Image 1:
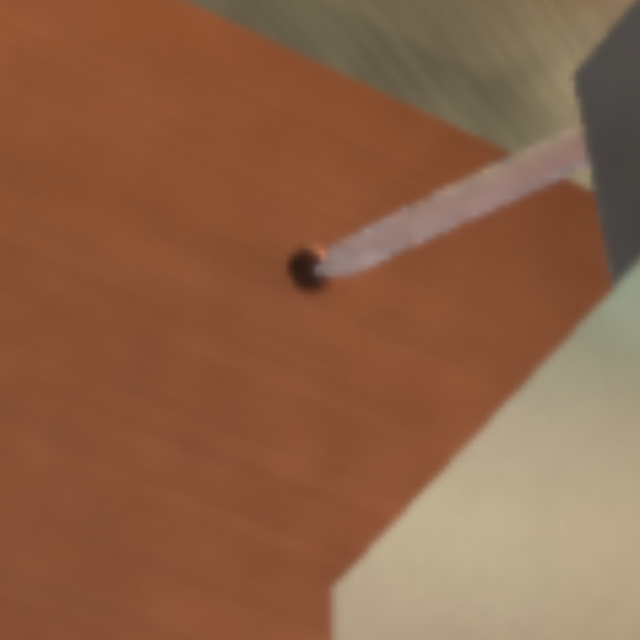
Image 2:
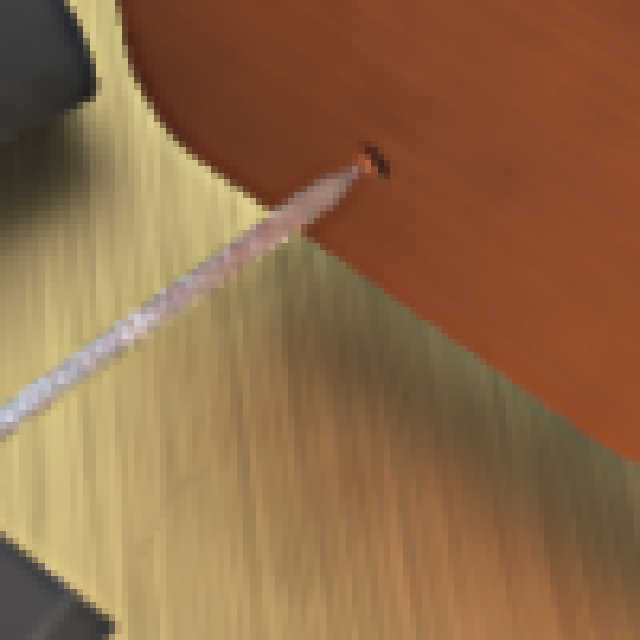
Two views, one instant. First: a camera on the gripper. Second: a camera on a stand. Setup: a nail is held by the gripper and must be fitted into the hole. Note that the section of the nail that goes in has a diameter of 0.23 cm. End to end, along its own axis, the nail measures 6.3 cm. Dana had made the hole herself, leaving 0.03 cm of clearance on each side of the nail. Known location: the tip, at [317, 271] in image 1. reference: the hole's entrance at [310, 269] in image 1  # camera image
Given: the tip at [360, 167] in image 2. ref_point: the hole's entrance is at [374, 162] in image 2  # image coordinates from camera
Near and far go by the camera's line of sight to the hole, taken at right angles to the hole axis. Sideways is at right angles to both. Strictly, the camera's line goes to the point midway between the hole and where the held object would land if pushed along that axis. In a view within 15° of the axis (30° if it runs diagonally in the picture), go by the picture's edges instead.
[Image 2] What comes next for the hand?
It's lined up and straight, so guide it straight in.
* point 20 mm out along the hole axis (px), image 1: [455, 198]
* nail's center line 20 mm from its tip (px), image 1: [465, 200]
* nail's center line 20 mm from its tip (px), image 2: [162, 309]
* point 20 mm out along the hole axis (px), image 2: [176, 303]
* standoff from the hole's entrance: 1 mm
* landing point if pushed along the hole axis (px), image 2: [373, 158]
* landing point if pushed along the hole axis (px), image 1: [308, 275]
